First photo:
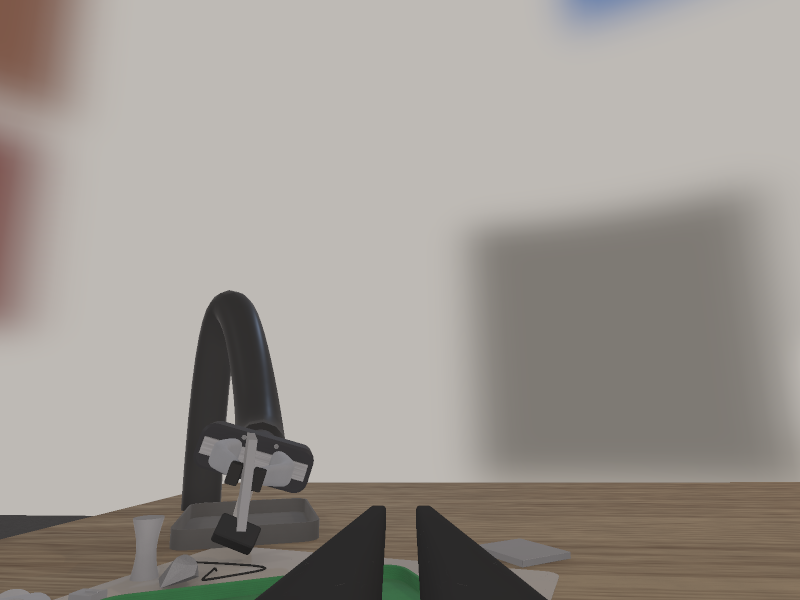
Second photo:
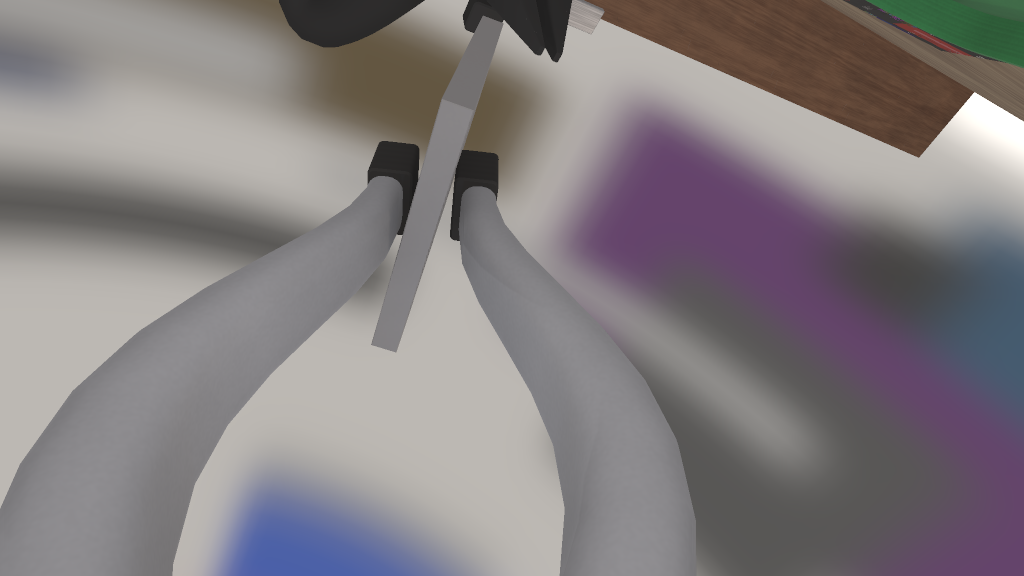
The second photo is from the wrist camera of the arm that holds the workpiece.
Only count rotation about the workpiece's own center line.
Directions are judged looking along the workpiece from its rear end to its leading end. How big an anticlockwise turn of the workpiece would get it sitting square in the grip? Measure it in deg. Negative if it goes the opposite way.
12
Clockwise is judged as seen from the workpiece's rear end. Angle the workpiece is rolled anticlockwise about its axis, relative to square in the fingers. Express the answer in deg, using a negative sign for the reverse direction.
-12
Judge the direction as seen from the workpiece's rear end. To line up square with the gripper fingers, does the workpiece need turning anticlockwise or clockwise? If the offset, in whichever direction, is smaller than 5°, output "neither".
anticlockwise
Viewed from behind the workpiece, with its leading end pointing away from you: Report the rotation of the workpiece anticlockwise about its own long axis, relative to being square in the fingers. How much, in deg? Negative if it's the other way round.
-12
